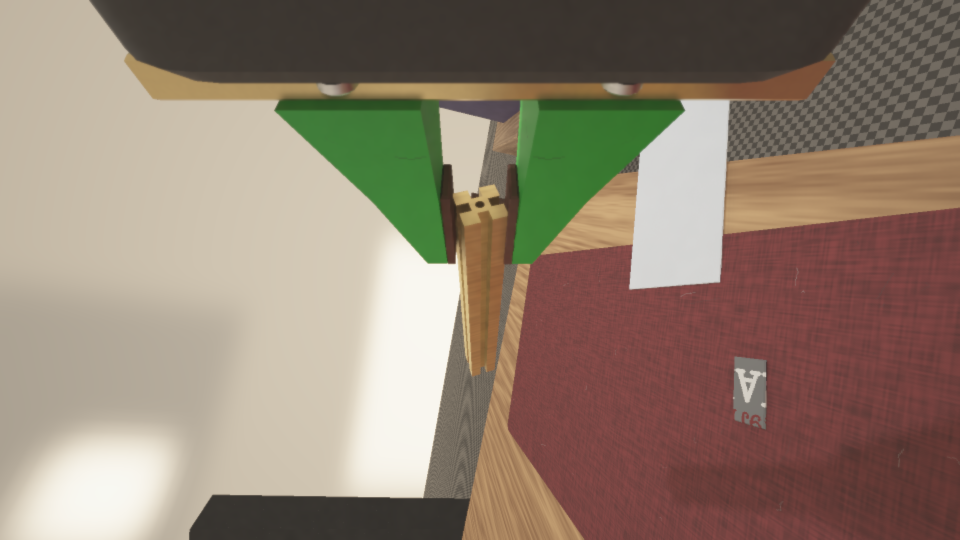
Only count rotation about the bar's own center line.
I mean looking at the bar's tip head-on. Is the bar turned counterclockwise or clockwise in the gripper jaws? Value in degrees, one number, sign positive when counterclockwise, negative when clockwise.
-17.4
